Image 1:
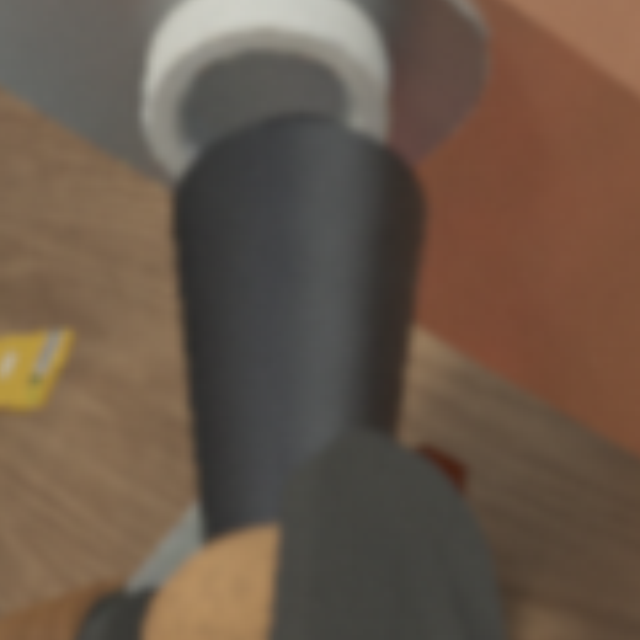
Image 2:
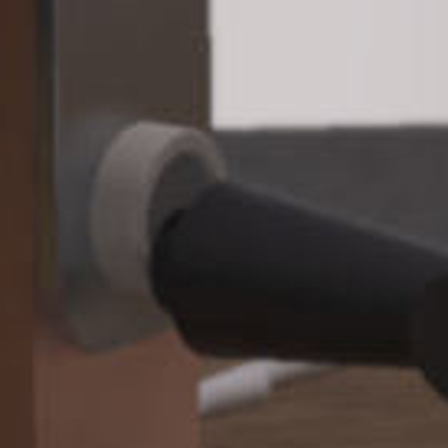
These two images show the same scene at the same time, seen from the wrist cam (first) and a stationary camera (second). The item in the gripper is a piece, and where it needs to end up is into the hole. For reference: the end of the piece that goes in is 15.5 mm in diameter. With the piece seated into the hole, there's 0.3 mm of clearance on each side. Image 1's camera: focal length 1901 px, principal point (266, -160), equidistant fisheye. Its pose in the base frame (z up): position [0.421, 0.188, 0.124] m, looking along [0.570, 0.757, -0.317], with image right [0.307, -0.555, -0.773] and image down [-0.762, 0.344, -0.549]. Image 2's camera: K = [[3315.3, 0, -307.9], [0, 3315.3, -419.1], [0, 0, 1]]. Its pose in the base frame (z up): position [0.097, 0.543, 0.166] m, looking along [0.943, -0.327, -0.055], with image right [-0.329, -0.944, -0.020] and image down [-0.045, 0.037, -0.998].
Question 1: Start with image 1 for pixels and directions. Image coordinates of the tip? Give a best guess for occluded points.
(299, 172)

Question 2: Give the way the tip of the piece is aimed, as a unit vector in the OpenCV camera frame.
[0.03, -0.52, 0.86]

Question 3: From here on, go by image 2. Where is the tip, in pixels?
(180, 260)

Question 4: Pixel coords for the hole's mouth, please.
(184, 213)

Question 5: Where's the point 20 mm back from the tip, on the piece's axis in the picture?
(303, 284)

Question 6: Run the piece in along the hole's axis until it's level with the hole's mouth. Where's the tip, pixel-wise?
(175, 260)

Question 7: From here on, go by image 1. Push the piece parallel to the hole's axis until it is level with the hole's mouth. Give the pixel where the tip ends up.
(299, 166)

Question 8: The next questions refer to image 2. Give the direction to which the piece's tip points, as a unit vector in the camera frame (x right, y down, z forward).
[-0.72, -0.02, 0.69]

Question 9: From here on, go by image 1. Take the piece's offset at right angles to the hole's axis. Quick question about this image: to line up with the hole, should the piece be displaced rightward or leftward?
It should be displaced leftward.

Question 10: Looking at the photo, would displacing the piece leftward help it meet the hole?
Yes

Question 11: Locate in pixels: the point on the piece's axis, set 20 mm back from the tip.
(297, 320)

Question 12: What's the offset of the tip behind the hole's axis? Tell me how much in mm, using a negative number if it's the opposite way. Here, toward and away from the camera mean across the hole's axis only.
5.5

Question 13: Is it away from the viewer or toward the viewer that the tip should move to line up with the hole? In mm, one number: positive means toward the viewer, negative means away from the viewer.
5.5

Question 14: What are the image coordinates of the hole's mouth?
(266, 122)

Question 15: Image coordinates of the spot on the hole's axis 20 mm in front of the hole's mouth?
(264, 267)

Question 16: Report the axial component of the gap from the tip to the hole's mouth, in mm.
0.8

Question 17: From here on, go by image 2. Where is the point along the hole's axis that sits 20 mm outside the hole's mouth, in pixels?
(308, 236)

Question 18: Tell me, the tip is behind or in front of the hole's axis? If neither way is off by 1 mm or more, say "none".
none
